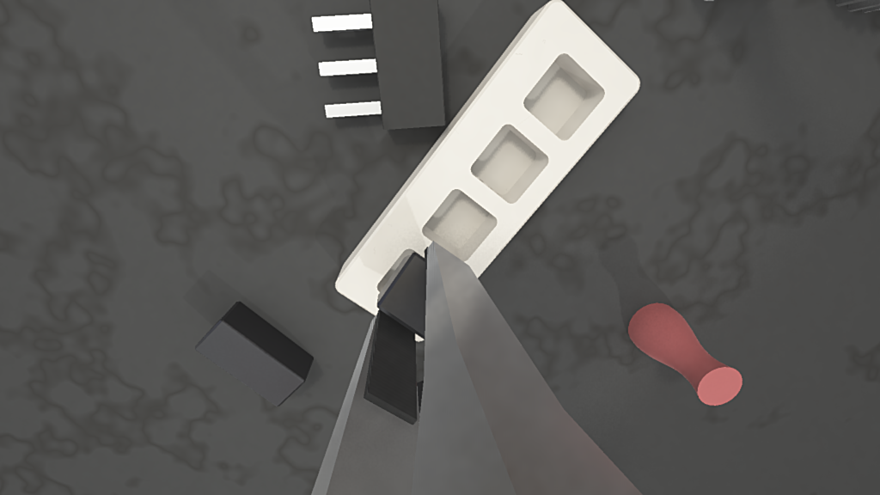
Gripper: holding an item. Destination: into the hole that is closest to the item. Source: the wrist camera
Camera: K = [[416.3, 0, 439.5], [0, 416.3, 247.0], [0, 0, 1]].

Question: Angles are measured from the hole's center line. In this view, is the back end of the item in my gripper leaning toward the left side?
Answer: No
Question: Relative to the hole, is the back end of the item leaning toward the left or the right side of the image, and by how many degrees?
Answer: Toward the right side, 4 degrees
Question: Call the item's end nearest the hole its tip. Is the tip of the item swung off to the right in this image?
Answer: No.
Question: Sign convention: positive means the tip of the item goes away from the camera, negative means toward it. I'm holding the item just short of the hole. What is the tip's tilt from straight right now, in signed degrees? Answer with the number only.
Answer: 22
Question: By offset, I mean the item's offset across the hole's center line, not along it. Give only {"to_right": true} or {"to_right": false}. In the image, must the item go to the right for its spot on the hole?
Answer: {"to_right": true}
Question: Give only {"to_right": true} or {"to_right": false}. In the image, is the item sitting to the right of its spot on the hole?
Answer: {"to_right": false}
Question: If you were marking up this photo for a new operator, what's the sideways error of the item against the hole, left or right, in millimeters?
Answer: Left, 0.7 mm
